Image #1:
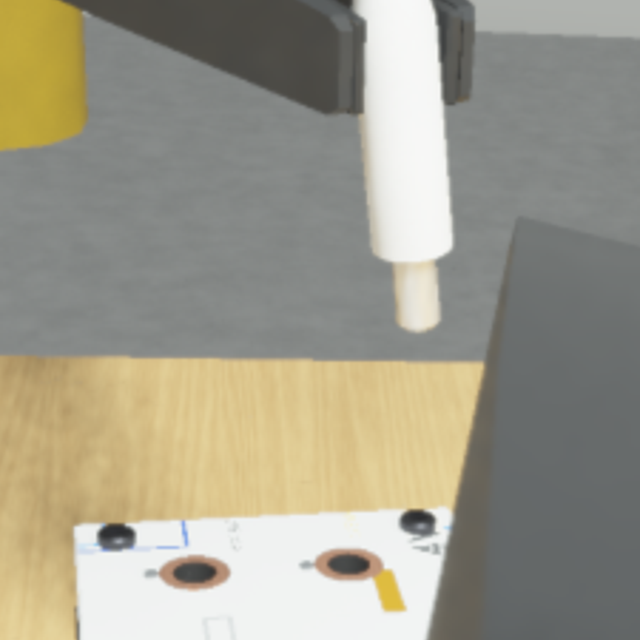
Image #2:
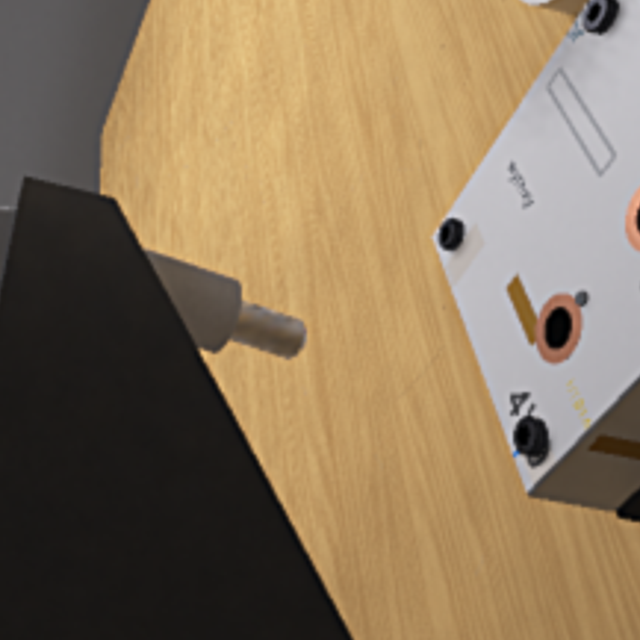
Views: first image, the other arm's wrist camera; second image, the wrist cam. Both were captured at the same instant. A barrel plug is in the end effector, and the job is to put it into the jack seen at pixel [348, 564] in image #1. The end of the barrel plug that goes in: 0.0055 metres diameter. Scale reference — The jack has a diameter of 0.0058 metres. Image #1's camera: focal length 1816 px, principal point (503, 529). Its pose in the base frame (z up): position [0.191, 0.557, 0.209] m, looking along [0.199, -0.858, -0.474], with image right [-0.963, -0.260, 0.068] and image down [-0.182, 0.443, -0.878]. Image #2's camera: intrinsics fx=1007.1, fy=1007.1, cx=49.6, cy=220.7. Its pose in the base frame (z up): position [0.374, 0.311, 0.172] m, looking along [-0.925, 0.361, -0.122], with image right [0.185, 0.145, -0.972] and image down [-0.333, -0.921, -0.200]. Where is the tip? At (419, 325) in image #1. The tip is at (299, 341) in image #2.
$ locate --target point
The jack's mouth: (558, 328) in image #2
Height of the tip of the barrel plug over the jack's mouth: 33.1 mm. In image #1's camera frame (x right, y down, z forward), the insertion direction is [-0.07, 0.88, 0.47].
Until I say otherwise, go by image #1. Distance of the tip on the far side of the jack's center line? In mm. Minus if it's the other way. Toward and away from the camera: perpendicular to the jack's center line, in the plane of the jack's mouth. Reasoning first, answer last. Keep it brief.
Image #1: tip at (419, 325), jack at (348, 564)
Image #2: tip at (299, 341), jack at (558, 328)
Let g be the gap along the axis, d the offset away from image #1's camera, and s the offset to the right in image #1
s ≈ 7.9 mm
In image #1 it looks 30.9 mm out along the axis: 0.87 g + 0.5 d - 0.01 s = 30.9
In image #2 it looks 29.2 mm out along the axis: 0.83 g - 0.35 d + 0.44 s = 29.2
Solving: g = 32.9 mm, d = 4.6 mm
=> +4.6
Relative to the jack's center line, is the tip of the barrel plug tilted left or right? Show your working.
Tip at (419, 325)
30 mm back along its center line: (399, 98)
If it were straight, that would be at (430, 93)
The difference has a component of 31.2 px left
At about 8.34 px/mm, that's 31.2 / 8.34 = 3.7 mm
Its tail end leans asin(3.7 / 30) = 7° that way, so its tip points right
=> right
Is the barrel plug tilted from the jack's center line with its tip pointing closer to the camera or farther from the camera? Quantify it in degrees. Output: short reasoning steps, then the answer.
If it were straight, the barrel plug would be seen about 68° from end-on
It's seen about 65° from end-on
Its tail end leans 68 - 65 = 3° closer to the camera, so its tip points farther from the camera
=> 3 deg farther
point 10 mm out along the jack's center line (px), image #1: (350, 498)
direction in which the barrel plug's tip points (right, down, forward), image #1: [0.05, 0.85, 0.53]
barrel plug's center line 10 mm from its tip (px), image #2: (230, 318)
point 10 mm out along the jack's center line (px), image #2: (488, 313)
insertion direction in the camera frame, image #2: [0.97, 0.20, 0.12]
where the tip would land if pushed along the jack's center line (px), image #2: (529, 386)
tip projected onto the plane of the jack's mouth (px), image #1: (408, 550)
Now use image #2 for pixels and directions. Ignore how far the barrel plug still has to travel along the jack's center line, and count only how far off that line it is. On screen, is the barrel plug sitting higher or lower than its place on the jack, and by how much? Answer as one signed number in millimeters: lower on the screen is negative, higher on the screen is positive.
-8.4 mm
